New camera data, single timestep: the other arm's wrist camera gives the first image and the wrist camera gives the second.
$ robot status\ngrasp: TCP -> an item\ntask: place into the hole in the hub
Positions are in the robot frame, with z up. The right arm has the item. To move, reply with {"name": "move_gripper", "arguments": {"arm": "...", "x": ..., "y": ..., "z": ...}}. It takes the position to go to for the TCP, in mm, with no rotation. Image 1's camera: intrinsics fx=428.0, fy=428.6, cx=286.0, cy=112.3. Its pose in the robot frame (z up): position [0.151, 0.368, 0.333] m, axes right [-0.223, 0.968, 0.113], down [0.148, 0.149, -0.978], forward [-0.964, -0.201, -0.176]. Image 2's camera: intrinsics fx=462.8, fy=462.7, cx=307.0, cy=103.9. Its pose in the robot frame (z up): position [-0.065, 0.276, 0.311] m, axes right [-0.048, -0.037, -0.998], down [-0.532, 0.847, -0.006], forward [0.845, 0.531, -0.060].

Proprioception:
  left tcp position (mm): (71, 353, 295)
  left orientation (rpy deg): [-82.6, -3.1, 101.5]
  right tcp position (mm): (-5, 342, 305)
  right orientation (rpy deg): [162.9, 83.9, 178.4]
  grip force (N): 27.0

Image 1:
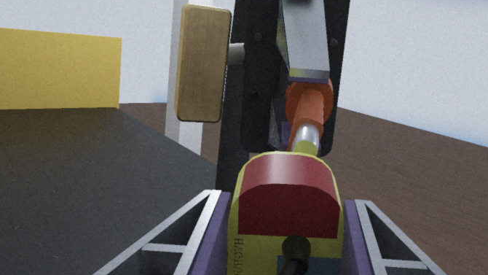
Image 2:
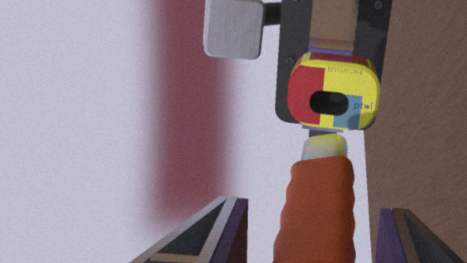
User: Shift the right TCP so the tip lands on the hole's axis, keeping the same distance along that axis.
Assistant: {"name": "move_gripper", "arguments": {"arm": "right", "x": -4, "y": 339, "z": 305}}

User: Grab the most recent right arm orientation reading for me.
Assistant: [162.9, 83.9, 178.4]

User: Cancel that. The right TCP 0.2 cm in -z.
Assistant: {"name": "move_gripper", "arguments": {"arm": "right", "x": -5, "y": 342, "z": 303}}
